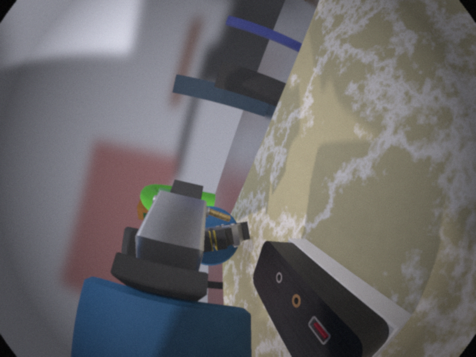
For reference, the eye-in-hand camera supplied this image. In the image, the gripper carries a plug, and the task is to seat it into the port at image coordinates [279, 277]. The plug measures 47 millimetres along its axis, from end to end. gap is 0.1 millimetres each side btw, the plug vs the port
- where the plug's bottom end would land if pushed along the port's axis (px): [272, 225]
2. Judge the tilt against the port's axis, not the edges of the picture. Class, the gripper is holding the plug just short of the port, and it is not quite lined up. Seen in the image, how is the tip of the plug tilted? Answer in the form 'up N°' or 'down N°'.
down 10.4°
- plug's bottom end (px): [229, 219]
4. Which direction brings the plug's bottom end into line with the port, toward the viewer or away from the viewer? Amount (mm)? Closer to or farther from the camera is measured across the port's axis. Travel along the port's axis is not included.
14.0 mm toward
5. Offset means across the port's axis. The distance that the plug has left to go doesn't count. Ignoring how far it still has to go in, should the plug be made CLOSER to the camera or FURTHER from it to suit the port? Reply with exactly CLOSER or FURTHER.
CLOSER
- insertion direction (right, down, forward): [0.95, 0.21, 0.24]
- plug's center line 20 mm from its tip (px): [199, 207]
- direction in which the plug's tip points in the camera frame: [0.91, 0.38, 0.17]
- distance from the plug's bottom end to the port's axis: 36.4 mm
